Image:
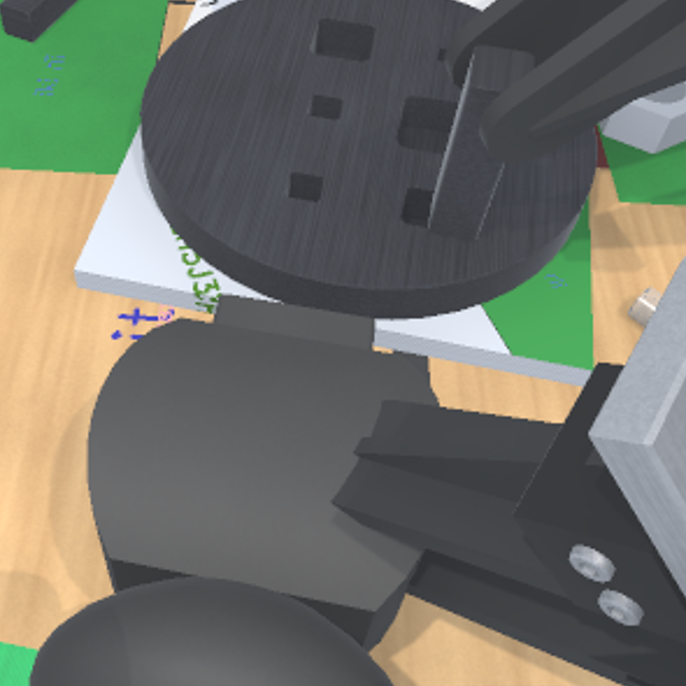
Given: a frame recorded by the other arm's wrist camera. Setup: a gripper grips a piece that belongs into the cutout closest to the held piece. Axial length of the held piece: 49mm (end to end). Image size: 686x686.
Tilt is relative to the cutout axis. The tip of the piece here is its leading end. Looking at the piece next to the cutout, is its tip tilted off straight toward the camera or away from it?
Its tip is tilted off away from the camera.
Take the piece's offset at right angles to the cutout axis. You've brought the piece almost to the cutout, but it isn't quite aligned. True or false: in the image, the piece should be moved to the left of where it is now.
True
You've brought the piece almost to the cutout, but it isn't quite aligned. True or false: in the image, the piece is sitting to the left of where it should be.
False
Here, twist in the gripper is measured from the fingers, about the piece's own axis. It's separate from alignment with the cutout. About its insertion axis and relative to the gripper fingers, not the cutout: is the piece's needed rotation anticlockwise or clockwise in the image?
anticlockwise
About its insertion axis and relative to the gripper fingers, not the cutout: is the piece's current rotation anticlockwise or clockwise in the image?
clockwise
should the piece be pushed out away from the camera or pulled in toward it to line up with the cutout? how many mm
pushed out away from the camera, 2 mm
